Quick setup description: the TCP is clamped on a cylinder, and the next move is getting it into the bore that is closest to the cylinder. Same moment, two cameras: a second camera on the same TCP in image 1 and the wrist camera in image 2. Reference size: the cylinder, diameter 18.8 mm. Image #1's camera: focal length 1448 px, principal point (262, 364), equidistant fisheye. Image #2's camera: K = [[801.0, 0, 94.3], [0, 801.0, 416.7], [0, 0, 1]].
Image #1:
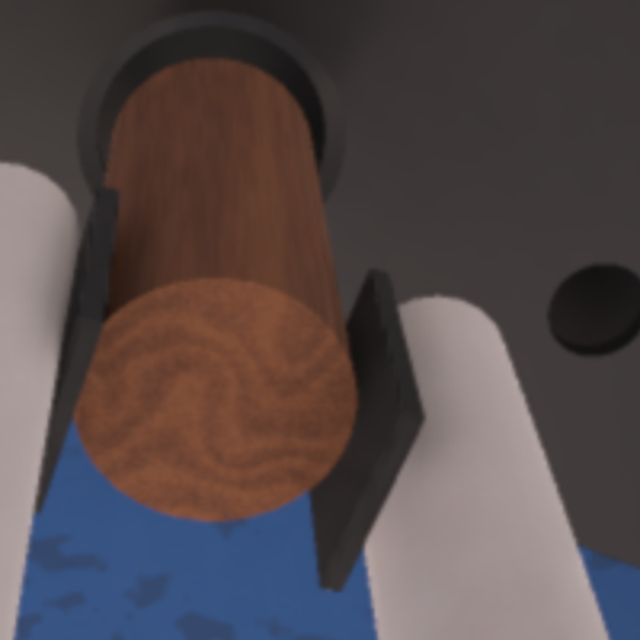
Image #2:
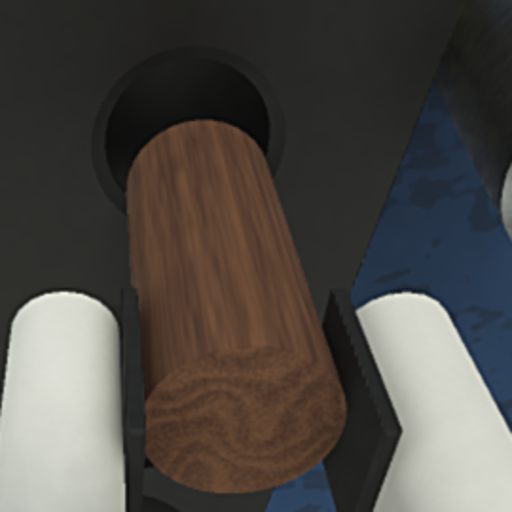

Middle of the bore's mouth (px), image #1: (211, 140)
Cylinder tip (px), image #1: (211, 153)
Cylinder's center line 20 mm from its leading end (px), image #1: (212, 244)
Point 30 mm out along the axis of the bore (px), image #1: (213, 274)
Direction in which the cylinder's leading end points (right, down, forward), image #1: [-0.04, -0.50, 0.87]
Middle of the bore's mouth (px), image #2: (187, 147)
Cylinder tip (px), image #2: (197, 189)
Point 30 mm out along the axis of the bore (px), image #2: (209, 266)
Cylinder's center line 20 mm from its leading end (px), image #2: (213, 274)
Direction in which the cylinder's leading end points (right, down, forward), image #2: [0.00, -0.69, 0.73]
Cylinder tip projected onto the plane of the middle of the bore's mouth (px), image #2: (191, 160)
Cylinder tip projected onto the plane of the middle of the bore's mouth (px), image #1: (210, 121)
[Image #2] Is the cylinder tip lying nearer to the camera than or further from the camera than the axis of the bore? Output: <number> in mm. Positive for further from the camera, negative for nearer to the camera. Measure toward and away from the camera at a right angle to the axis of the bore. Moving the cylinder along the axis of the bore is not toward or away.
2
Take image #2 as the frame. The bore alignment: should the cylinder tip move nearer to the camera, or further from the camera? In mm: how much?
2 mm nearer
